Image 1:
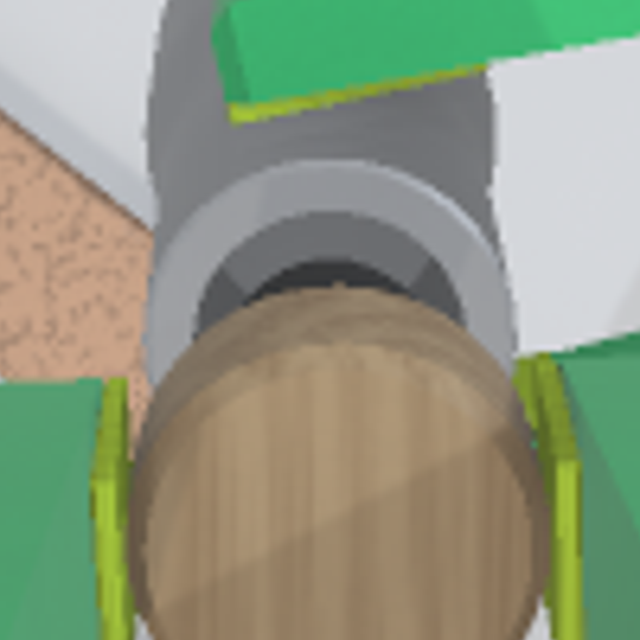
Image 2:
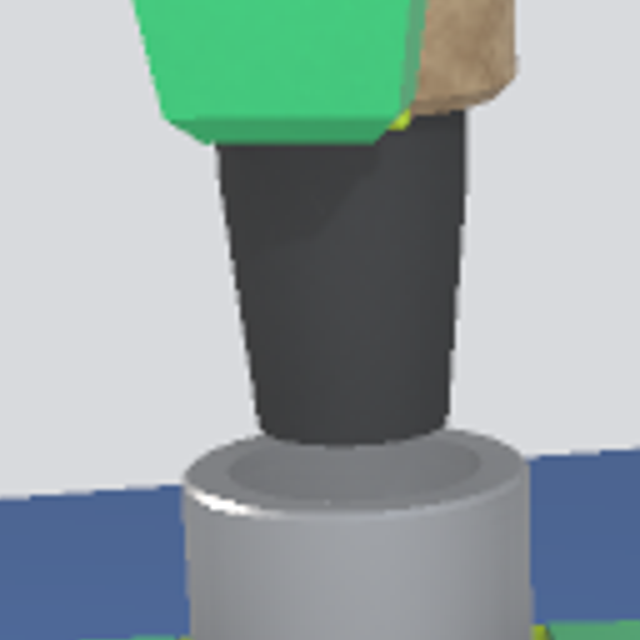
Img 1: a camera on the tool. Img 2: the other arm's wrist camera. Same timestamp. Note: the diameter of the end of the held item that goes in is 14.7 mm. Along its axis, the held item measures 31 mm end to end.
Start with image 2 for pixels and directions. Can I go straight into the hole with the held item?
Yes. It's lined up and straight, so slide it straight in.
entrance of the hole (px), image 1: (330, 343)
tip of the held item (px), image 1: (330, 358)
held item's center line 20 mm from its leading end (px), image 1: (335, 479)
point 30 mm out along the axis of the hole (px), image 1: (338, 530)
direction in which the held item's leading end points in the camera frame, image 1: [-0.03, -0.37, 0.93]
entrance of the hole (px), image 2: (354, 465)
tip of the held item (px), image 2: (353, 421)
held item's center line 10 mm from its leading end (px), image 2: (346, 257)
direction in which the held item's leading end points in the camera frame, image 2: [0.03, 0.92, 0.39]
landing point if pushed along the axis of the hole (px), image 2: (354, 465)
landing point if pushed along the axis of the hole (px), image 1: (330, 343)
